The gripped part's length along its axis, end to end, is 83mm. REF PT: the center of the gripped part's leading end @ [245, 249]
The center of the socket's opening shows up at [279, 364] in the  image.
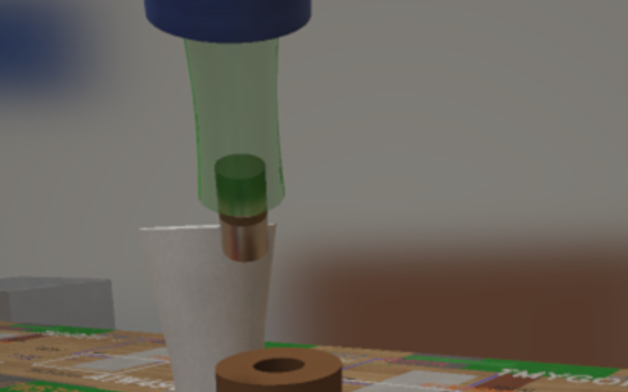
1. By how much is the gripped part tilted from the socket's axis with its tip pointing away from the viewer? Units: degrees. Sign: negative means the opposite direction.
26

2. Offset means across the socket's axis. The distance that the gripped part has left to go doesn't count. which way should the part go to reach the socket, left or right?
right

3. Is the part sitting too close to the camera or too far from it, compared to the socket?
Too far

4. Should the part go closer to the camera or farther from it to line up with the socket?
Closer

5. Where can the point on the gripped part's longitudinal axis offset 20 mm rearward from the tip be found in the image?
[233, 65]

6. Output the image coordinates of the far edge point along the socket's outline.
[278, 357]

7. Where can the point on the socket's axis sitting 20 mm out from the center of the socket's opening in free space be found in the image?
[271, 175]

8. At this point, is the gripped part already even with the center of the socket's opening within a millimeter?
No

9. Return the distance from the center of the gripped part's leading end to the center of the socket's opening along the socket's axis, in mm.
12.2 mm

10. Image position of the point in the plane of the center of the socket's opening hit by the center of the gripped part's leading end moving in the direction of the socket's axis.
[251, 360]
